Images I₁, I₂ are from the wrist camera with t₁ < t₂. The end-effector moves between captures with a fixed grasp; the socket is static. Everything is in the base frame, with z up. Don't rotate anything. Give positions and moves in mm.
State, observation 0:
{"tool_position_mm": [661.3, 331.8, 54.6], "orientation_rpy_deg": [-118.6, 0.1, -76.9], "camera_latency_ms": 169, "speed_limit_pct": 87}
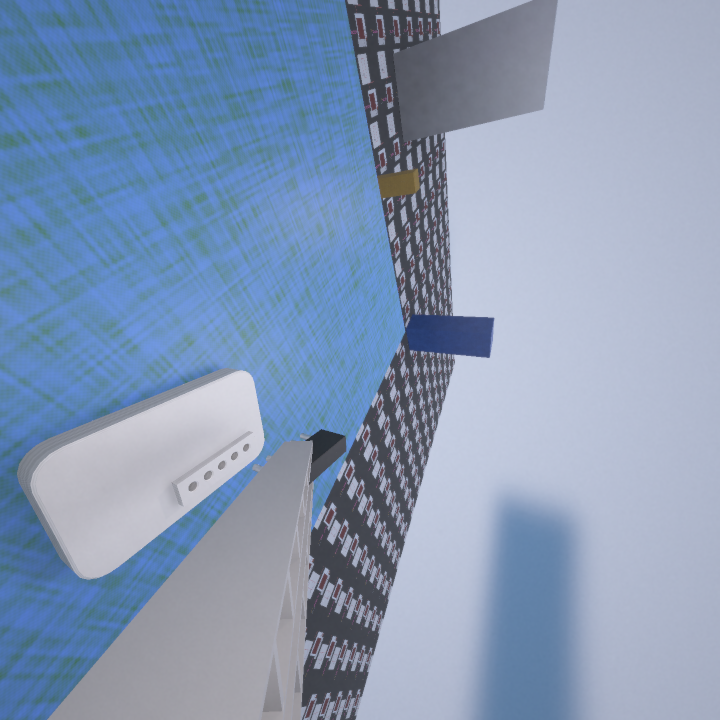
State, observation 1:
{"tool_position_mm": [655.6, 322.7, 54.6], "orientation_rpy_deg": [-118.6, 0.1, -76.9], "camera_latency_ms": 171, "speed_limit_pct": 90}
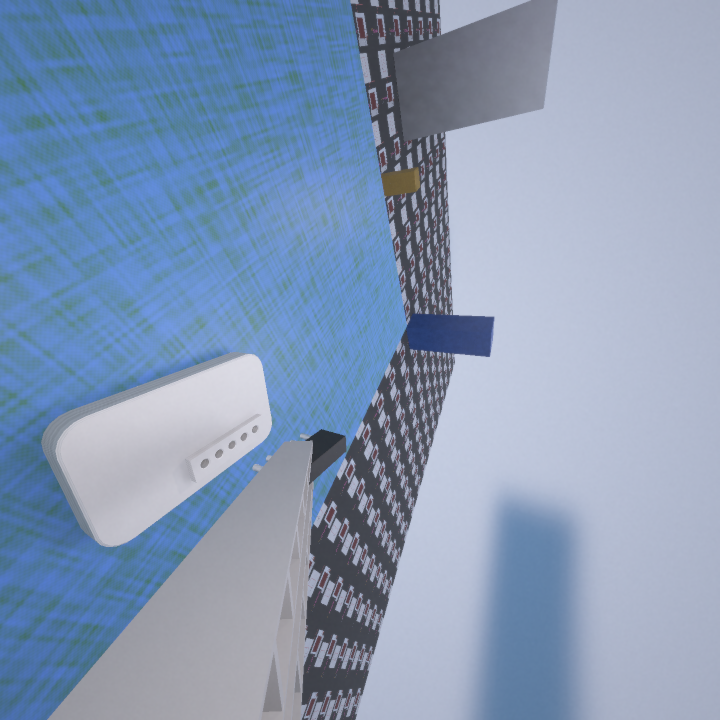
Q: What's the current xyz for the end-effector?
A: [655.6, 322.7, 54.6]
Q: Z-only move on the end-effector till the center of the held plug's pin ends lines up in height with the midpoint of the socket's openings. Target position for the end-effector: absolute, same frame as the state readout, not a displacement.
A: [655.6, 322.7, 28.1]
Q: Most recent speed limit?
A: 90%
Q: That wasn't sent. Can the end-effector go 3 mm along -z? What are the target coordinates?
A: [655.6, 322.7, 51.6]
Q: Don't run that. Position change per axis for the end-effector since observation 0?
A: [-5.7, -9.1, 0.0]
